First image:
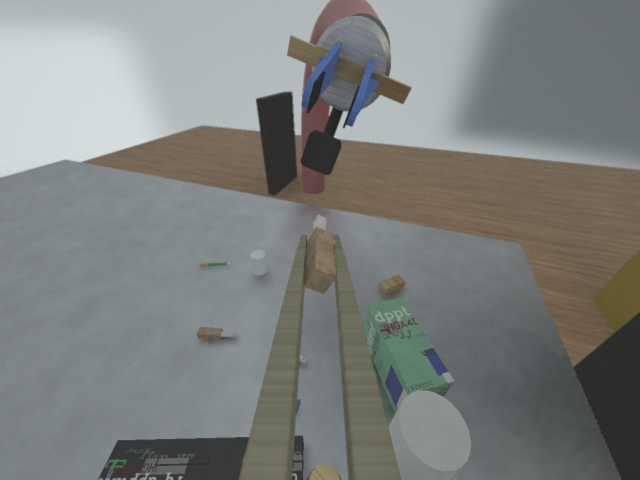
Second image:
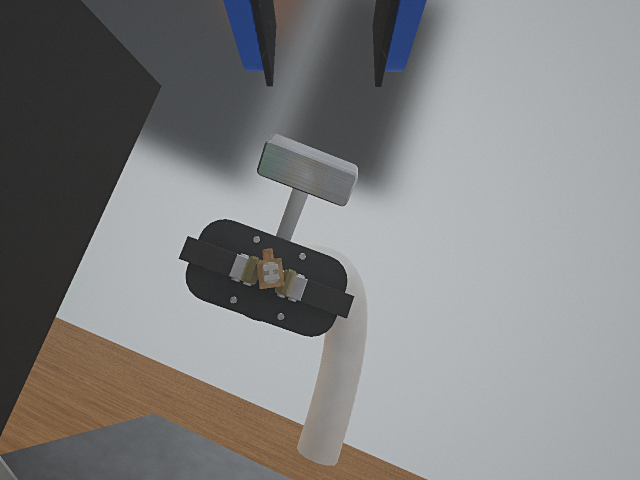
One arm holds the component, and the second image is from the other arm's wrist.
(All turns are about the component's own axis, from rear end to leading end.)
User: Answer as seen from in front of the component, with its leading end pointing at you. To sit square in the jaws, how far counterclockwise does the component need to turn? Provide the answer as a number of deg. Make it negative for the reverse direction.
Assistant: -27
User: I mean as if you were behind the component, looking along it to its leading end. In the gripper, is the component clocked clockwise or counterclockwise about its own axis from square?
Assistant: clockwise
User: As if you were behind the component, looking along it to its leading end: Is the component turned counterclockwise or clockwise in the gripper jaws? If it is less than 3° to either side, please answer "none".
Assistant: clockwise
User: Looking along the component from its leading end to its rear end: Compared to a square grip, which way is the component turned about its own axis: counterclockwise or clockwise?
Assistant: counterclockwise
